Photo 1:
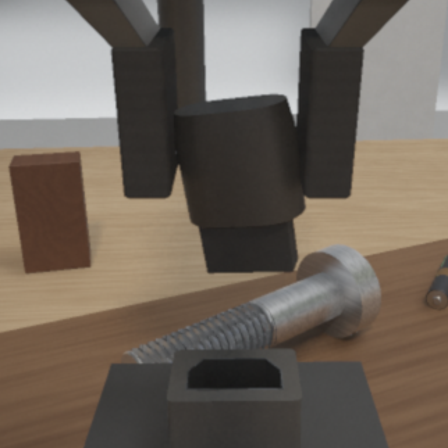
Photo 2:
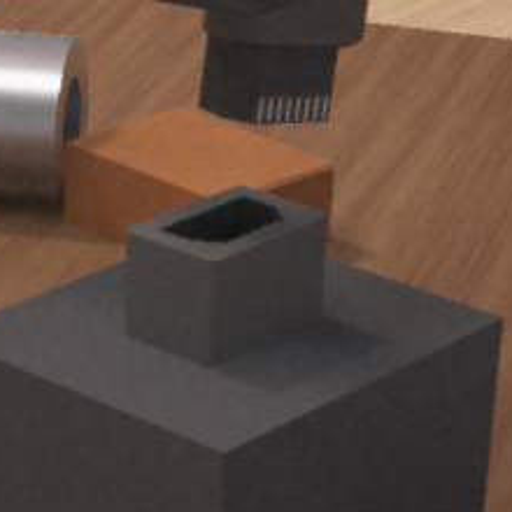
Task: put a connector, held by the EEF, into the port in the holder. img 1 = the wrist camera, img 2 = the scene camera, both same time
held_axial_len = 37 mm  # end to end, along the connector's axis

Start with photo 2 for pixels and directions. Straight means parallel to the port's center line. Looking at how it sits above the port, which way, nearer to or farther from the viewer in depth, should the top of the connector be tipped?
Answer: Toward the viewer
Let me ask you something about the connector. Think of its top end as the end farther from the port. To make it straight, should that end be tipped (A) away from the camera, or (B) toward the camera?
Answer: B
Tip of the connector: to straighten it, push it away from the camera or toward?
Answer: Away
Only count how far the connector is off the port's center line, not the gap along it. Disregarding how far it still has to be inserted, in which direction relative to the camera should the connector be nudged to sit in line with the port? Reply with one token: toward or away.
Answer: away
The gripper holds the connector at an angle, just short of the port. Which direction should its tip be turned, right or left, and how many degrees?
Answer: Right, 5.3 degrees
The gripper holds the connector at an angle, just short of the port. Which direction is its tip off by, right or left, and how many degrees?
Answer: Left, 5.3 degrees
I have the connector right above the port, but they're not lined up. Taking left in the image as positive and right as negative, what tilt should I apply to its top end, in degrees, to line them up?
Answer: 5.3°
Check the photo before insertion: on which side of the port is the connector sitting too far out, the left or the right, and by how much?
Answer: The right, 5.9 mm
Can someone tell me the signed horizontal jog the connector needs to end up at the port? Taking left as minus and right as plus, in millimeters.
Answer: -5.9 mm
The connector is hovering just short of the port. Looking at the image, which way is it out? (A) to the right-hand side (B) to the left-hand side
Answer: A
